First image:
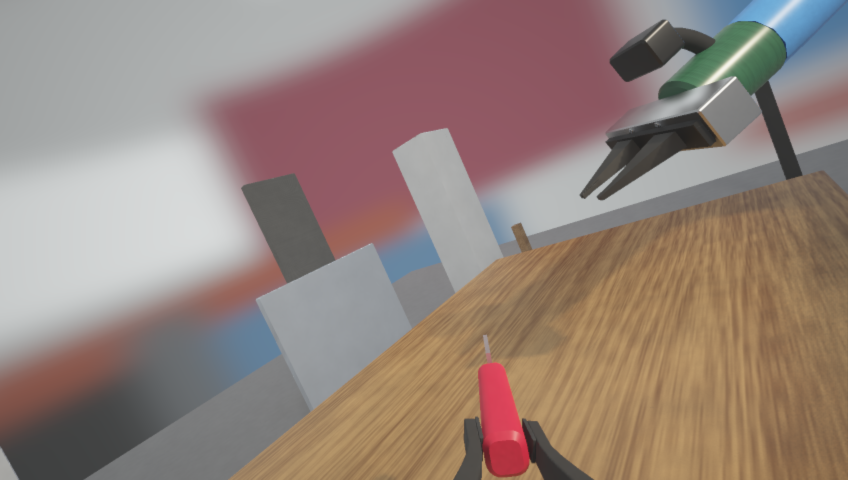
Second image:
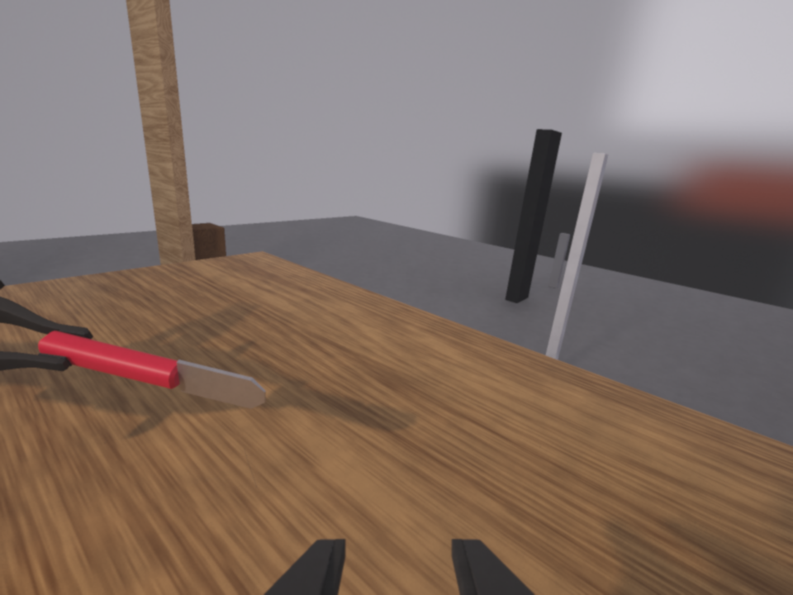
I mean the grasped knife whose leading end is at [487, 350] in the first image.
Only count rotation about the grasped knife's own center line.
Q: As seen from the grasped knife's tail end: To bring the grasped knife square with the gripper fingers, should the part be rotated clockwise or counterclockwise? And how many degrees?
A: 12 deg clockwise

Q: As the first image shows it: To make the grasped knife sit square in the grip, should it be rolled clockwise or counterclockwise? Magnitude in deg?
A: 12 deg clockwise

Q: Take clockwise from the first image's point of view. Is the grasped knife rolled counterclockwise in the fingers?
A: Yes

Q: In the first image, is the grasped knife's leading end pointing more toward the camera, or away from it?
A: Away

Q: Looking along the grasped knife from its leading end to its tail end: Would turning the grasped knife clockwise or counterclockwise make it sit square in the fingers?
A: Counterclockwise
